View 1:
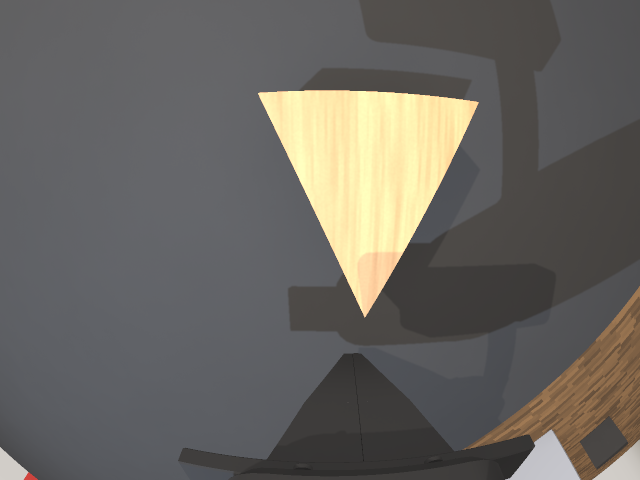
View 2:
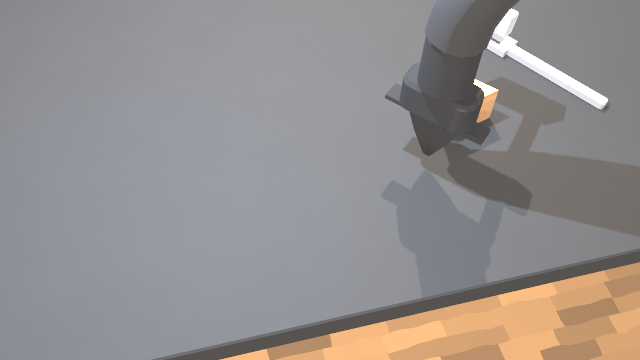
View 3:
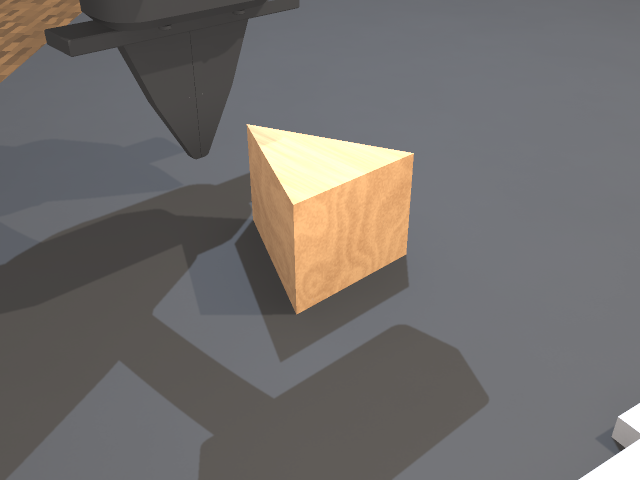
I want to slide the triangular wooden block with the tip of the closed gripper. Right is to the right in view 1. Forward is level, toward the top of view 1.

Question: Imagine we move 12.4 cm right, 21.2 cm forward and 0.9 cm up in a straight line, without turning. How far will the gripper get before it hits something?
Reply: All the way
